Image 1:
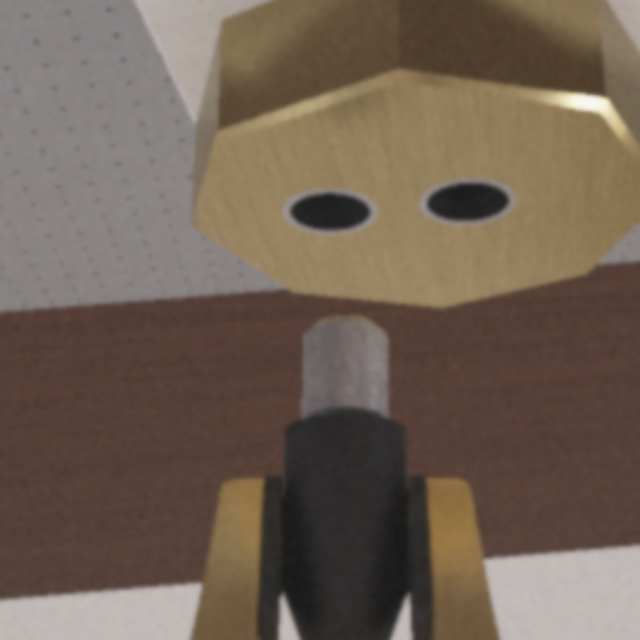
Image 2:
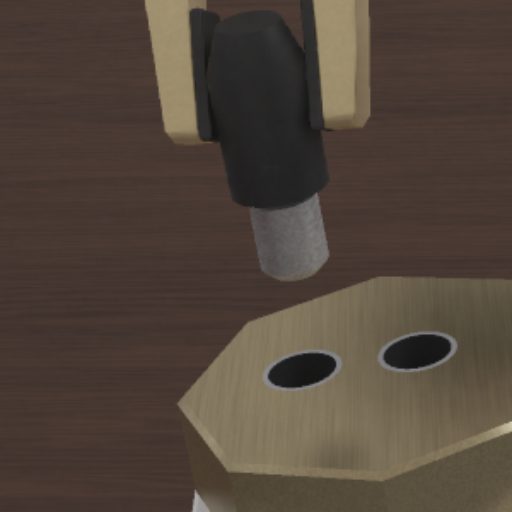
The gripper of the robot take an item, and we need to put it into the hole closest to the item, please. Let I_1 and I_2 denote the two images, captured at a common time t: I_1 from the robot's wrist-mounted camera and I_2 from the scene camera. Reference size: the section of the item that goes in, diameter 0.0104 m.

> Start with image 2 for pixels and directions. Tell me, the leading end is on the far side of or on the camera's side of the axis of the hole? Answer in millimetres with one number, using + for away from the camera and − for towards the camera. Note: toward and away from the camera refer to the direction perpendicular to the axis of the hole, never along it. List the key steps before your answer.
Image 2: leading end at (296, 269), hole at (302, 370)
Image 1: leading end at (345, 326), hole at (330, 212)
Let g be the gap along the axis, d the offset away from image 2's camera, and s the offset to the right in image 2
s ≈ 2.1 mm
In image 2 it looks 14.8 mm out along the axis: 0.89 g + 0.46 d = 14.8
In image 1 it looks 14.1 mm out along the axis: 0.88 g - 0.45 d - 0.13 s = 14.1
Solving: g = 16.5 mm, d = 0.3 mm
Final answer: 0.3
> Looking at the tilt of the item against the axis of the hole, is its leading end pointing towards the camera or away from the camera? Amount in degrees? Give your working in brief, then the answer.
If it were straight, the item would be seen about 65° from end-on
It's seen about 65° from end-on
Its tail end leans 65 - 65 = 0°
Final answer: 0 degrees
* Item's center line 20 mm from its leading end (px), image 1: (345, 480)
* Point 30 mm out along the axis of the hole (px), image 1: (329, 431)
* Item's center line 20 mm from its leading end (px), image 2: (272, 149)
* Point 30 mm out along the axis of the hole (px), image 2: (266, 192)
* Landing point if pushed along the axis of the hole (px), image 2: (315, 366)
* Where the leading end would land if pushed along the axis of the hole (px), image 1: (345, 208)
